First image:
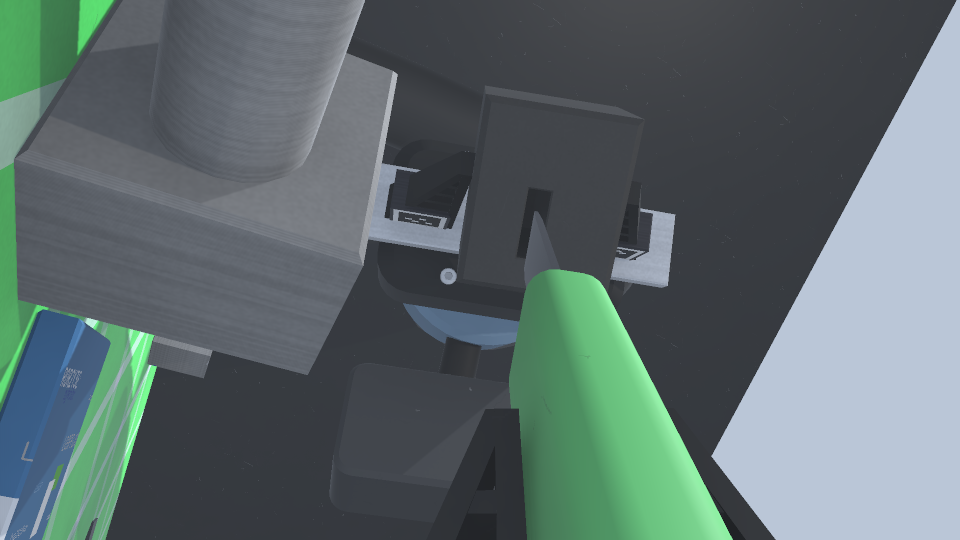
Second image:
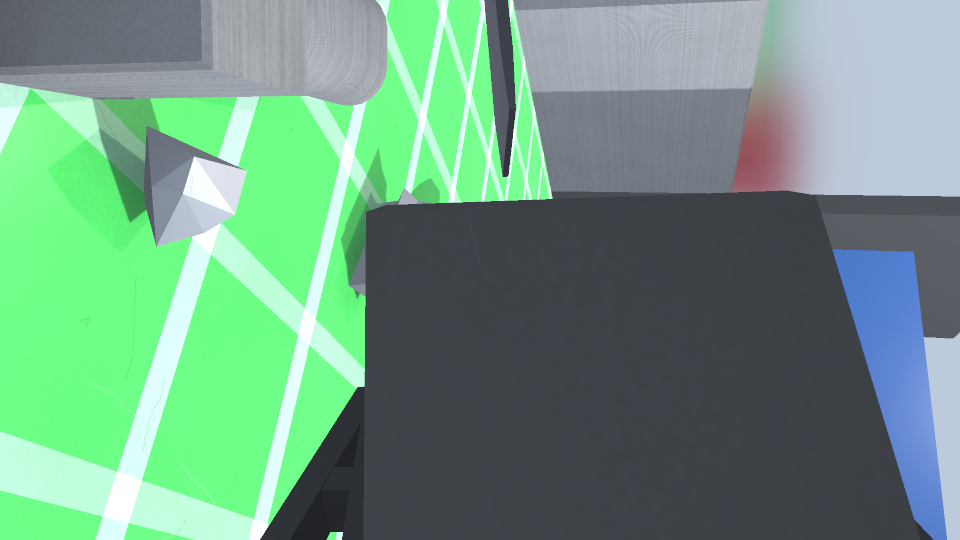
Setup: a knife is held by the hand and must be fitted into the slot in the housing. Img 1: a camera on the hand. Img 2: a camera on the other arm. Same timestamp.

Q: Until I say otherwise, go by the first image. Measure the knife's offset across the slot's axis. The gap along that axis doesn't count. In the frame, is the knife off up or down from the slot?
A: up
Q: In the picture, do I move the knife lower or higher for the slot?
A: Move it lower in the picture.
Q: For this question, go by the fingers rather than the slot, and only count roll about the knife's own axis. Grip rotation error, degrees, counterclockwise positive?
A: -9°
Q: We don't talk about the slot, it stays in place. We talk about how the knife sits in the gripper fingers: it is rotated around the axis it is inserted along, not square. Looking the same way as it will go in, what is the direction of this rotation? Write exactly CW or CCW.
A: CW
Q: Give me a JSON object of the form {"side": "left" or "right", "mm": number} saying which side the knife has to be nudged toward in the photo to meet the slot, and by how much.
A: {"side": "right", "mm": 2}
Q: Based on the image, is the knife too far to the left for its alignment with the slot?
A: Yes
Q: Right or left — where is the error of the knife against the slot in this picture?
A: Left
